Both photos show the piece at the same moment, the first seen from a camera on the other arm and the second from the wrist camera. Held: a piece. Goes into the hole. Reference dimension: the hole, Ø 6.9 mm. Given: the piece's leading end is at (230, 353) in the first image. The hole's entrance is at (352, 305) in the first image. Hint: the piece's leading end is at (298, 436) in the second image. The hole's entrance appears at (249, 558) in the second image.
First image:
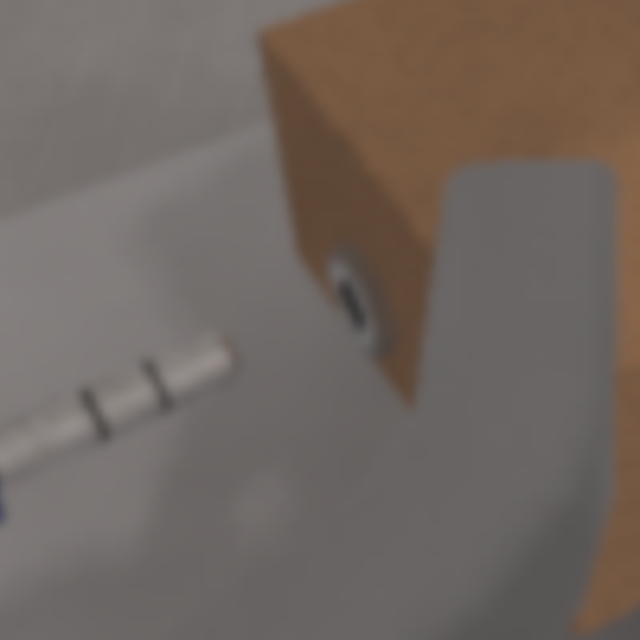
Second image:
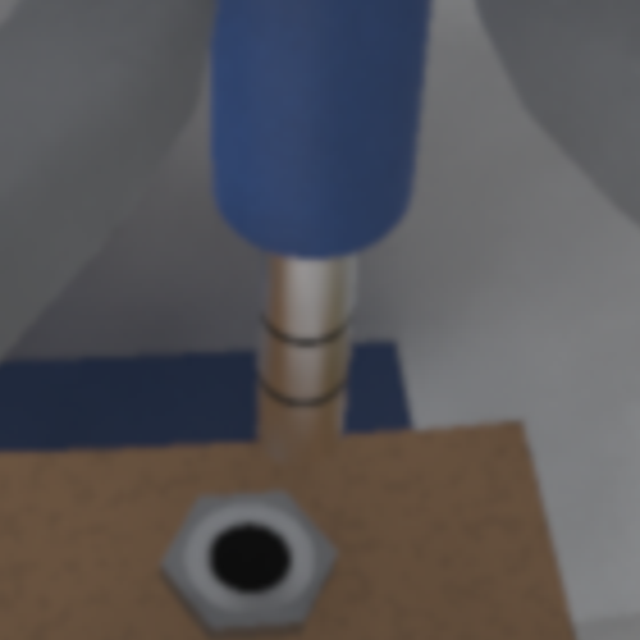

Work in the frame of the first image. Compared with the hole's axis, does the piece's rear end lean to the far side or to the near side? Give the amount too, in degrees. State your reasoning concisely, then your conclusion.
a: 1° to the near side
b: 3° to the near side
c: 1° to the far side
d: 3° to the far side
If it were straight, the piece would be seen about 80° from end-on
It's seen about 77° from end-on
Its rear end leans 80 - 77 = 3° to the near side, so its tip points to the far side
=> b

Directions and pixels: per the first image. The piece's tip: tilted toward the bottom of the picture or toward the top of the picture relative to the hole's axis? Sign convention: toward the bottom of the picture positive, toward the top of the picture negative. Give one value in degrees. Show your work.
Tip at (230, 353)
20 mm back along its center line: (66, 428)
If it were straight, that would be at (63, 422)
The difference has a component of 6.8 px toward the bottom of the picture
At about 9.04 px/mm, that's 6.8 / 9.04 = 0.8 mm
Its rear end leans asin(0.8 / 20) = 2° that way, so its tip points toward the top of the picture
=> -2

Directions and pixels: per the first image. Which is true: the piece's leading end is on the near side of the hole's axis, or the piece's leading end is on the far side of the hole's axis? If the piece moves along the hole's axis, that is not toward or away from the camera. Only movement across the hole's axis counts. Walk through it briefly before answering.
The first image: tip at (230, 353), hole at (352, 305)
The second image: tip at (298, 436), hole at (249, 558)
Let g be the gap along the axis, d the offset away from the first image's camera, and s the offset downward in the first image
s ≈ -0.2 mm
In the first image it looks 14.9 mm out along the axis: 0.97 g + 0.24 d = 14.9
In the second image it looks 9.7 mm out along the axis: 0.49 g + 0.73 d + 0.47 s = 9.7
Solving: g = 14.4 mm, d = 3.7 mm
=> far side
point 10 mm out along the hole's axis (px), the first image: (273, 338)
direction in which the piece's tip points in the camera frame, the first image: [0.82, -0.38, 0.42]
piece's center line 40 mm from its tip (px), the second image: (317, 70)
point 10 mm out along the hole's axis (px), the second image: (259, 496)
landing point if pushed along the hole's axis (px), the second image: (282, 530)
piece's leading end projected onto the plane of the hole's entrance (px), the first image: (344, 306)

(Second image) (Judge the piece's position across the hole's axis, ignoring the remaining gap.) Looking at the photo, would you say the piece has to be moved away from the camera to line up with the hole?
No

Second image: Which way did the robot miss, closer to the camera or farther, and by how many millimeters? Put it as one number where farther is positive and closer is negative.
+3.1 mm
